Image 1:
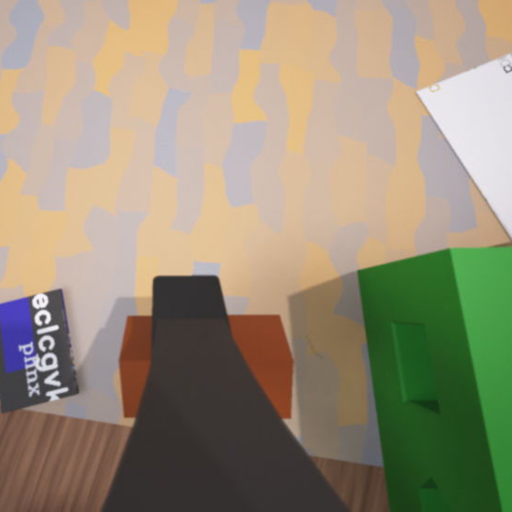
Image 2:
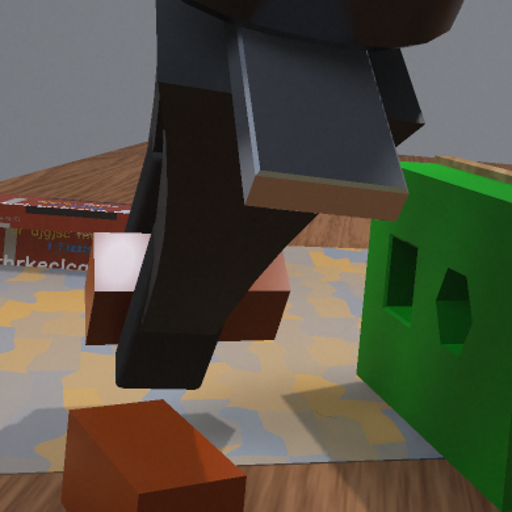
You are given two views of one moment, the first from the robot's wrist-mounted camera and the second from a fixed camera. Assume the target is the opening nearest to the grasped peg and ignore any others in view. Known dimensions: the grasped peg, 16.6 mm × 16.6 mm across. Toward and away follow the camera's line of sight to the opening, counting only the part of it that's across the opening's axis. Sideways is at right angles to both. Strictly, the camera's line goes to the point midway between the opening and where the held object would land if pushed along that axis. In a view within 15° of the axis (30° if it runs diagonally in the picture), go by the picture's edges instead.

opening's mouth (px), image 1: [413, 365]
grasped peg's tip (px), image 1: [285, 364]
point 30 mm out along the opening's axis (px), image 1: [285, 365]
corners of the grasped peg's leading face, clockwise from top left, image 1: [279, 314], [293, 360], [291, 418], [278, 367]
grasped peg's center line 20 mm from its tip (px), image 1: [203, 364]
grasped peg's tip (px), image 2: [277, 287]
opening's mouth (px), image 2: [399, 279]
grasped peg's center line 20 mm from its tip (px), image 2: [186, 288]
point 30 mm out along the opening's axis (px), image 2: [276, 279]
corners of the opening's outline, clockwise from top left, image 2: [390, 236], [416, 249], [409, 324], [383, 306]
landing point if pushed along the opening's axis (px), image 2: [398, 287]
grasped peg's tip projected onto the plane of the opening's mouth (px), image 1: [409, 364]
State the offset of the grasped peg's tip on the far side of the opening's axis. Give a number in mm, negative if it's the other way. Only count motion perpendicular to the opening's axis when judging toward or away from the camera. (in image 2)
0.4
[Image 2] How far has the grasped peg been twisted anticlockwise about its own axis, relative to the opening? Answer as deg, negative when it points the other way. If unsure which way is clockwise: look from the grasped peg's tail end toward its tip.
-35
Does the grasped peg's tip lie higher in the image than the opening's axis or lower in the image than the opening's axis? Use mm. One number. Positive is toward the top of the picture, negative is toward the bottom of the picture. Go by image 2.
-2.0
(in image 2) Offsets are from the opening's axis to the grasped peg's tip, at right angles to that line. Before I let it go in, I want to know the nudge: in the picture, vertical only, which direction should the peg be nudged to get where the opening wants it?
Up
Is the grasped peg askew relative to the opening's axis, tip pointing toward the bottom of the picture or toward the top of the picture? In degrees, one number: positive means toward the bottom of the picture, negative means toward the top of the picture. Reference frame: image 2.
0
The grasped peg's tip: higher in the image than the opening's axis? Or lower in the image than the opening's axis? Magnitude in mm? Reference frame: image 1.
0.2 mm higher
